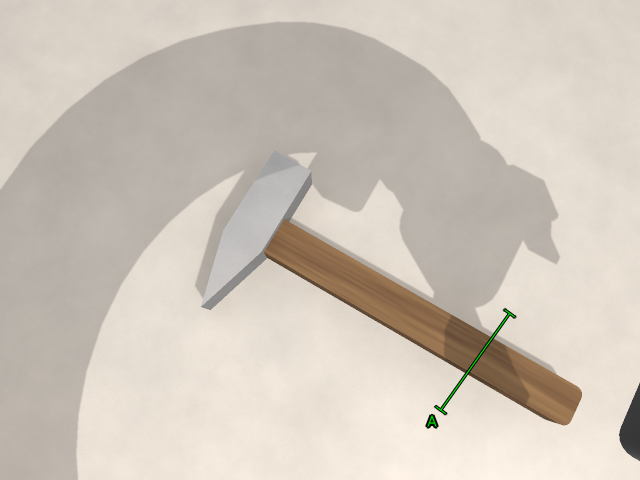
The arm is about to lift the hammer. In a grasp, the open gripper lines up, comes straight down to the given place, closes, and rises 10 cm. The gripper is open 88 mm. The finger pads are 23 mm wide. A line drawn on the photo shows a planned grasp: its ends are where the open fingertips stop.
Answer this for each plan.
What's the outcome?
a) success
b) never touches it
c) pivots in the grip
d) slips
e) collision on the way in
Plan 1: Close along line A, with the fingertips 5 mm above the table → c
